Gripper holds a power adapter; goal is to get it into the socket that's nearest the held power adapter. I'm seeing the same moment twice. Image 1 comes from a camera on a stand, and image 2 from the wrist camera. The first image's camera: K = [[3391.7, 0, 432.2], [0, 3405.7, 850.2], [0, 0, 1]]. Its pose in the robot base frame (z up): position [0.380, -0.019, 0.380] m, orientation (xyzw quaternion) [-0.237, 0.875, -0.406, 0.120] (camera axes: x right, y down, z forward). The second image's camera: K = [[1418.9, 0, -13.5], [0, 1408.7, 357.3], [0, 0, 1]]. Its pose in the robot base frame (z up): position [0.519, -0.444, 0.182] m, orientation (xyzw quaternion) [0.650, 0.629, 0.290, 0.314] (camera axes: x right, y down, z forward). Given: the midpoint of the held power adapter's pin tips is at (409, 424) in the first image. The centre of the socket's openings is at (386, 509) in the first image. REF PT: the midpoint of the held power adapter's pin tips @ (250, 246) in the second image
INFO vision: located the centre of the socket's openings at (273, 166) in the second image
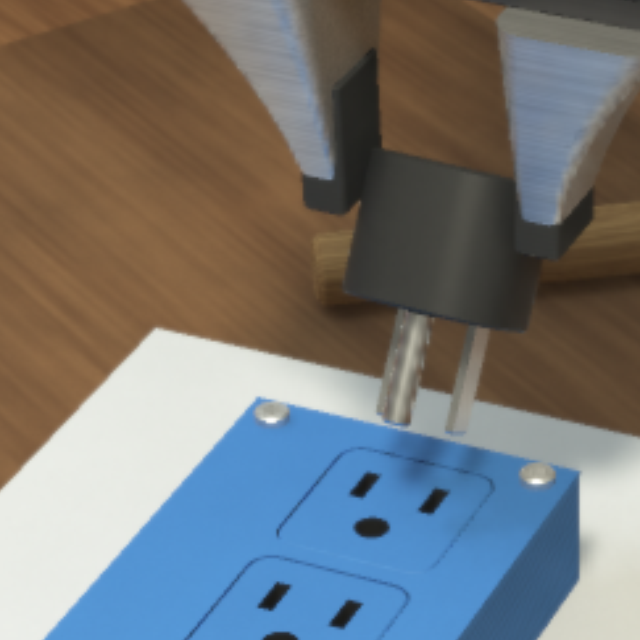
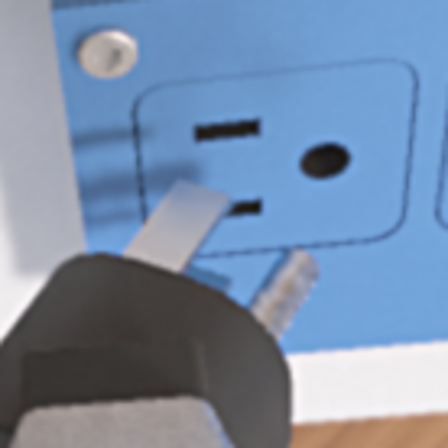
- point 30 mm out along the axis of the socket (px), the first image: (381, 354)
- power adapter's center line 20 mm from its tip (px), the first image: (435, 304)
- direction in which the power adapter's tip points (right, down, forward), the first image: [-0.22, 0.95, 0.20]
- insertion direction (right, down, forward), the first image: [0.02, 0.77, 0.64]
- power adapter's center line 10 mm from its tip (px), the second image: (209, 307)
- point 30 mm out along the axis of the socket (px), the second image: (305, 365)
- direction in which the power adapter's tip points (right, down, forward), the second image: [0.53, -0.69, 0.50]
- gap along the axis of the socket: 14.8 mm
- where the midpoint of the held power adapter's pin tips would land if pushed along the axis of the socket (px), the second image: (237, 153)
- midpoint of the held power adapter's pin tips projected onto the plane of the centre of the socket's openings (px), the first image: (411, 499)
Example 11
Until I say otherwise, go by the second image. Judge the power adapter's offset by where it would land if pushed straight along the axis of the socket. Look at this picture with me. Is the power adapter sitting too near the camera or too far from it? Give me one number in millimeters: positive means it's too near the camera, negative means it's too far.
+3.0 mm
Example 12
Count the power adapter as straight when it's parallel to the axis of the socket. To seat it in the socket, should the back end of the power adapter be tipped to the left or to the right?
right
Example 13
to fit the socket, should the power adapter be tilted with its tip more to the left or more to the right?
left
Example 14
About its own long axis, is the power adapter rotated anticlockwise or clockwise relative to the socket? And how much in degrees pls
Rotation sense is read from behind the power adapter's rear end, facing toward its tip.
clockwise, 1 deg
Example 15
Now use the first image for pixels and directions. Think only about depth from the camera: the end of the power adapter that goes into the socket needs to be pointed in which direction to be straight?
Away from the camera
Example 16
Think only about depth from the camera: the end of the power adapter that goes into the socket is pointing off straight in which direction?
Toward the camera
